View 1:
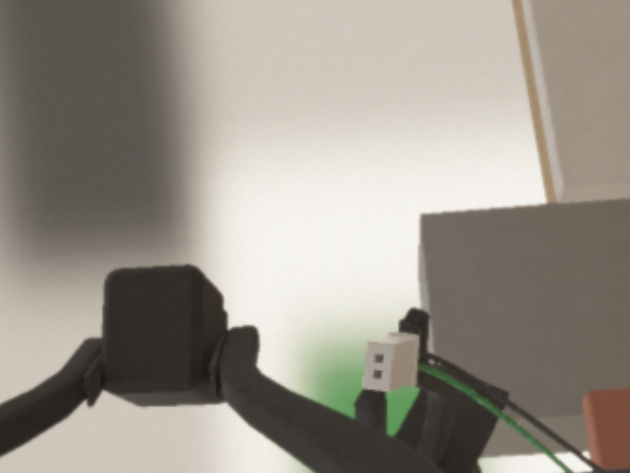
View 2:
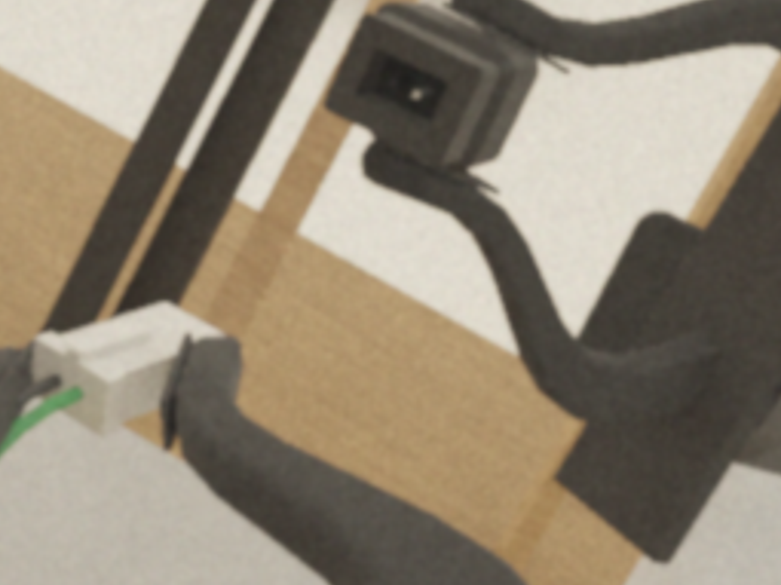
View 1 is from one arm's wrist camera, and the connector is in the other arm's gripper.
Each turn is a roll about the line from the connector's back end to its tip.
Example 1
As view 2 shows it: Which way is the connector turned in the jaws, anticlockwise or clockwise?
clockwise
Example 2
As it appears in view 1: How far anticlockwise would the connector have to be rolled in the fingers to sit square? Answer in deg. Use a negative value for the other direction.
-16
